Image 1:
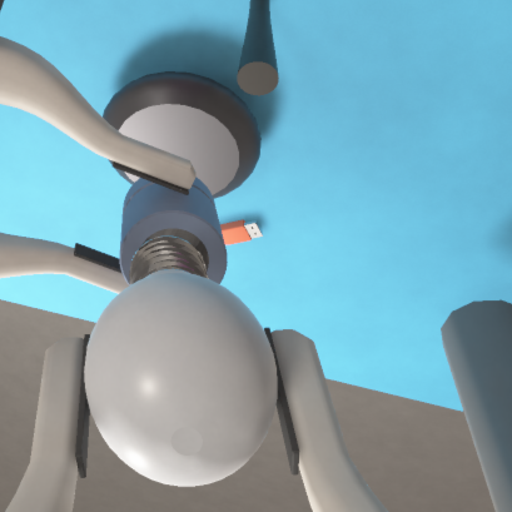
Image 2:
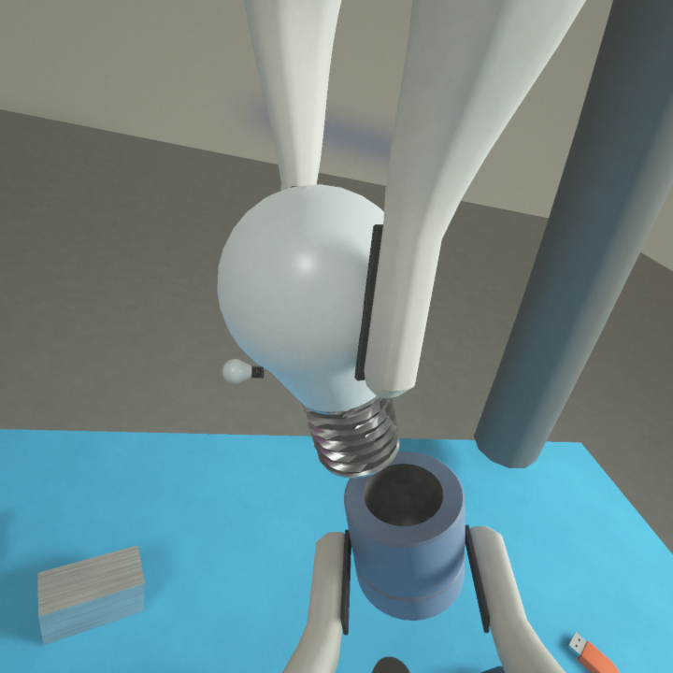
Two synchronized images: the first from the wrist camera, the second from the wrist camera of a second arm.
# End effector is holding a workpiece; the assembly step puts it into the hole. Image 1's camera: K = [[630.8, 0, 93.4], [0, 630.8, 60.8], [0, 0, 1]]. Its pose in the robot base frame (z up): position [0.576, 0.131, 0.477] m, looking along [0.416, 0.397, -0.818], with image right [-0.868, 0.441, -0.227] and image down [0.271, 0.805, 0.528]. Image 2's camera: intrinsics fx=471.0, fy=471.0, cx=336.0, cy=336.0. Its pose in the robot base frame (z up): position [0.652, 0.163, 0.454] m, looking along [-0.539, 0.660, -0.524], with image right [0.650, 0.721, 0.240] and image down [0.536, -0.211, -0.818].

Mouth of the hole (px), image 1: (173, 260)
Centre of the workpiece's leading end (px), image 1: (167, 269)
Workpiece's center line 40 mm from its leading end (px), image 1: (184, 424)
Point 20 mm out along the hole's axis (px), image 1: (178, 319)
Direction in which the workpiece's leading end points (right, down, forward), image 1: [0.06, -0.14, 0.99]
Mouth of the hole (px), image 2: (402, 492)
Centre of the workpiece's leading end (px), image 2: (359, 447)
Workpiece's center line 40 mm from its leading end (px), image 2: (297, 212)
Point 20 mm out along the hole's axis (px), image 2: (395, 410)
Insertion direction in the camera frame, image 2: [0.13, 0.86, 0.50]
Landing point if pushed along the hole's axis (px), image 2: (369, 515)
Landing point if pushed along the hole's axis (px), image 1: (164, 226)

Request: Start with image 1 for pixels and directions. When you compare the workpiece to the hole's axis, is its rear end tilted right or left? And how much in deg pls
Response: Right, 1°

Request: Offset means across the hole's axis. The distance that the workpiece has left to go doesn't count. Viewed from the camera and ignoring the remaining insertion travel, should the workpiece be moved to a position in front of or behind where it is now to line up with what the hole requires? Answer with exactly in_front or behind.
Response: behind

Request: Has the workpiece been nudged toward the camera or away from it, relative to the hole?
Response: Toward it

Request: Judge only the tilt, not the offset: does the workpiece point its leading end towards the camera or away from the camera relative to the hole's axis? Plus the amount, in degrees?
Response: Away, 5°

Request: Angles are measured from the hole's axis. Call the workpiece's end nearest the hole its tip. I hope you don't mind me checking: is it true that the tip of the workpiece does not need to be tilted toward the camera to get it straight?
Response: No

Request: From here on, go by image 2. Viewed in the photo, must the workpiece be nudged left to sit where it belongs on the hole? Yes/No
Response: No

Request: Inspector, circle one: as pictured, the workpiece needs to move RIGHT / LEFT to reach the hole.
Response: Right

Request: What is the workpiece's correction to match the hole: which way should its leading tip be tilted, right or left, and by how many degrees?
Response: Left, 5 degrees

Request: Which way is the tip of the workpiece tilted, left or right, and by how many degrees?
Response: Right, 5 degrees
